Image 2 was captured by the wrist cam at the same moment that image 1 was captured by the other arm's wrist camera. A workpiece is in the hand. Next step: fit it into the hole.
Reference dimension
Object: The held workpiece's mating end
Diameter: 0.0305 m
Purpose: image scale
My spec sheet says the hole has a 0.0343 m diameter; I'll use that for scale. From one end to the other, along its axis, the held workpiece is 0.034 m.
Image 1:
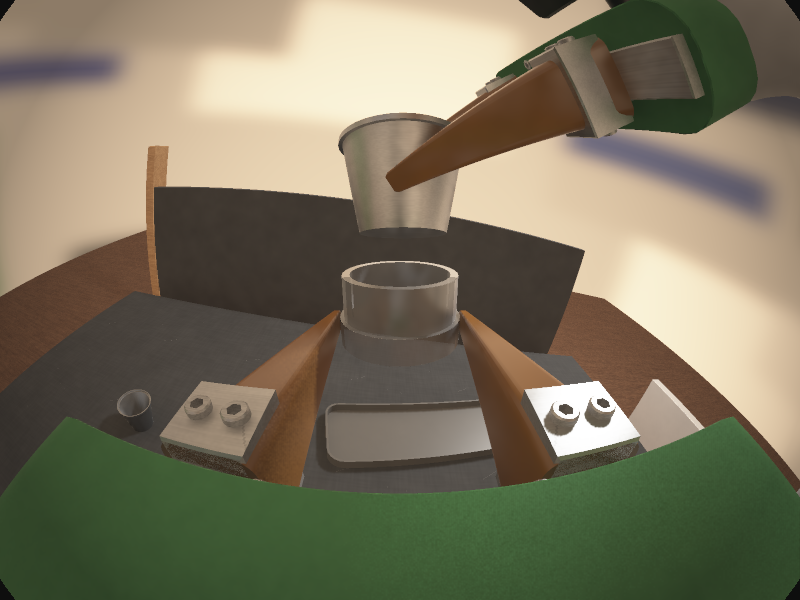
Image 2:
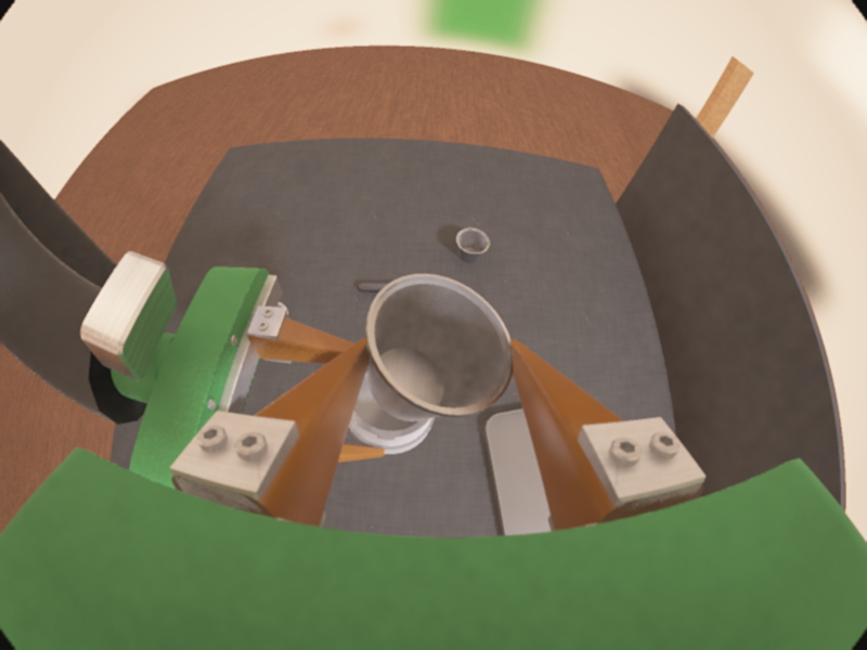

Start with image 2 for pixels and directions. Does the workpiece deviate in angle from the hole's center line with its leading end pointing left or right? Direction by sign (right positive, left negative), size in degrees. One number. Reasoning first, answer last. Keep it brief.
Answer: Leading end at (408, 382)
30 mm back along its center line: (440, 344)
If it were straight, that would be at (417, 340)
The difference has a component of 23.9 px right
At about 3.34 px/mm, that's 23.9 / 3.34 = 7.2 mm
Its rear end leans asin(7.2 / 30) = 14° that way, so its leading end points left
Answer: -14
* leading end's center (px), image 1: (403, 233)
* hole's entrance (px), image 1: (400, 272)
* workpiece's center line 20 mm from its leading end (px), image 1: (402, 179)
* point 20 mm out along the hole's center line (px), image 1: (400, 213)
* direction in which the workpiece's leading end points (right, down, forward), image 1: [0.00, 1.00, 0.09]
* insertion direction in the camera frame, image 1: [0.00, 0.95, 0.33]
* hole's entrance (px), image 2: (390, 390)
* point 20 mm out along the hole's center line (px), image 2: (392, 368)
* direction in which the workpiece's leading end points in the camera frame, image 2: [-0.38, 0.52, 0.76]
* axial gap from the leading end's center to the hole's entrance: 12.6 mm
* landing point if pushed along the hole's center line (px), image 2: (405, 394)
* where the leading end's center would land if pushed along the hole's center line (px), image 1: (402, 268)
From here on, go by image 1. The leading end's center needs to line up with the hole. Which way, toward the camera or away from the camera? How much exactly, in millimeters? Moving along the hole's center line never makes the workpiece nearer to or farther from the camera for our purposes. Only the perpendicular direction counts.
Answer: 6.2 mm toward
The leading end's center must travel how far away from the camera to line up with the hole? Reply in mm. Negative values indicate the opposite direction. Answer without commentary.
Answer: -6.2
